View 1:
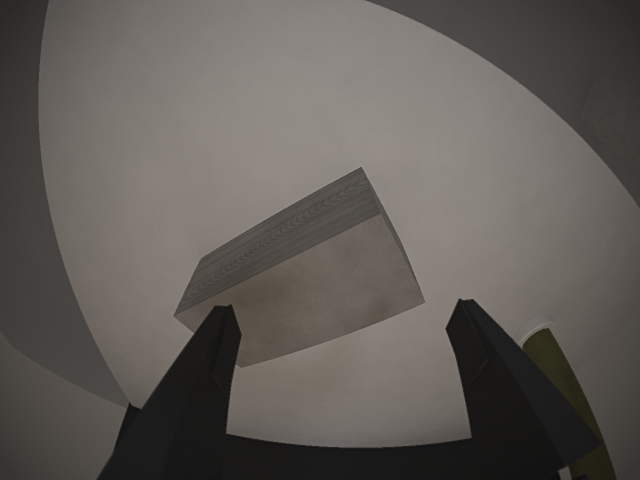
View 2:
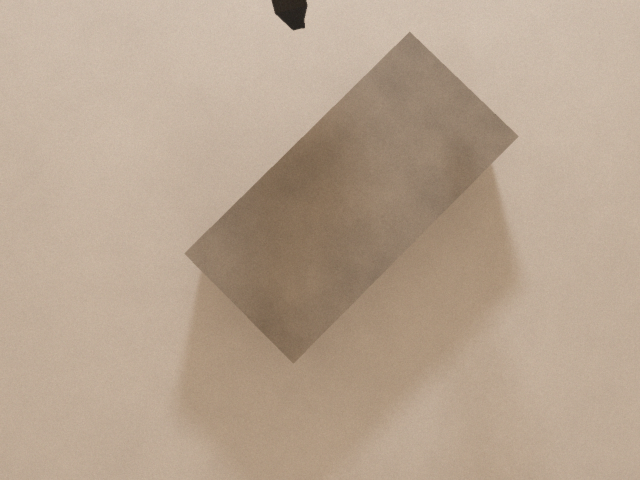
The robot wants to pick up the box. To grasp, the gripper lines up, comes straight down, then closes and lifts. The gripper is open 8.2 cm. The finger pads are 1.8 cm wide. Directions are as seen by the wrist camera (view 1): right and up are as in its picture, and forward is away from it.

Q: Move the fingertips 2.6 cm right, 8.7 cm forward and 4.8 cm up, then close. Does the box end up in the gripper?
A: No
